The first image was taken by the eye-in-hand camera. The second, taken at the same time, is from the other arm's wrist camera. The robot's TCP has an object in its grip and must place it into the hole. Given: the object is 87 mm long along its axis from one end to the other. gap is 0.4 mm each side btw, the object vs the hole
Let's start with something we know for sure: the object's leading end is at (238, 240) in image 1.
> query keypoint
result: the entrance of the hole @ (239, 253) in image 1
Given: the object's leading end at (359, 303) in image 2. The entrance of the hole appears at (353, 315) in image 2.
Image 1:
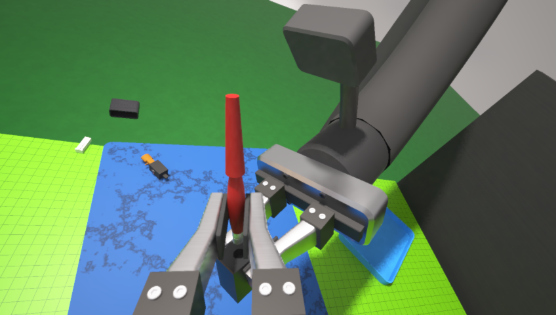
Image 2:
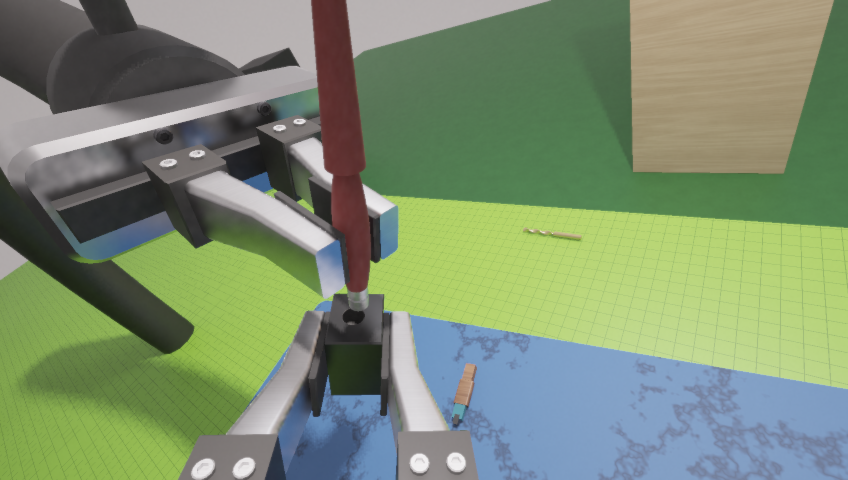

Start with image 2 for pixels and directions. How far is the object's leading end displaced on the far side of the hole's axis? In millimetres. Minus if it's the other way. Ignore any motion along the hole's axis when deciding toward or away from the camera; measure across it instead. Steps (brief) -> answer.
Image 2: tip at (359, 303), hole at (353, 315)
Image 1: tip at (238, 240), hole at (239, 253)
Let g be the gap along the axis, d the offset away from image 2's camera, and s the offset to the right in image 2
s ≈ 2.0 mm
In image 2 it looks 3.6 mm out along the axis: 0.66 g + 0.76 d - 0.01 s = 3.6
In image 1 it looks 7.3 mm out along the axis: 0.62 g - 0.52 d + 0.59 s = 7.3
Solving: g = 8.0 mm, d = -2.2 mm
So: -2.2
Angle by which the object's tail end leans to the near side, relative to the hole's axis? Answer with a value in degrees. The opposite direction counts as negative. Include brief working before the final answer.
Tip at (359, 303)
50 mm back along its center line: (344, 162)
If it were straight, that would be at (353, 158)
The difference has a component of 3.3 px to the near side
At about 1.9 px/mm, that's 3.3 / 1.9 = 1.7 mm
Its tail end leans asin(1.7 / 50) = 2° that way, so its tip points to the far side
So: 2
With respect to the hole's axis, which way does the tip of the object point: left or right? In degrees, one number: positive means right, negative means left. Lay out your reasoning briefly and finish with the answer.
Tip at (359, 303)
50 mm back along its center line: (344, 162)
If it were straight, that would be at (353, 158)
The difference has a component of 8.6 px left
At about 4.35 px/mm, that's 8.6 / 4.35 = 2.0 mm
Its tail end leans asin(2.0 / 50) = 2° that way, so its tip points right
So: 2
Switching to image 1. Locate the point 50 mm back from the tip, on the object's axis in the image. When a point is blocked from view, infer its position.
(235, 170)
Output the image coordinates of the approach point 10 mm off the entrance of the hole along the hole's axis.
(237, 242)
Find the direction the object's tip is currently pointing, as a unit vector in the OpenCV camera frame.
[-0.06, 0.86, 0.51]
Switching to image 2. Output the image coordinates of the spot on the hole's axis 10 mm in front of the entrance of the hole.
(352, 295)
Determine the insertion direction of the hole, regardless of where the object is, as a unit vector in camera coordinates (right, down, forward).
[-0.08, 0.79, 0.61]
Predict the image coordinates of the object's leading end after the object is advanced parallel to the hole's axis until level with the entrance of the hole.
(359, 320)
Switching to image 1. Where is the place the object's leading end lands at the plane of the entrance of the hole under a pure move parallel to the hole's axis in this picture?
(239, 249)
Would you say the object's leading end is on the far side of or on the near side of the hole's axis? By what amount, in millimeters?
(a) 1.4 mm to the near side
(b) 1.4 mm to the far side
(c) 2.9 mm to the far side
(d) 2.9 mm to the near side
c
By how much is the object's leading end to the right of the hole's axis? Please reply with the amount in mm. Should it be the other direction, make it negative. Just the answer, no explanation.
0.3
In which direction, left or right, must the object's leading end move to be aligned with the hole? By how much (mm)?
left, 0.3 mm
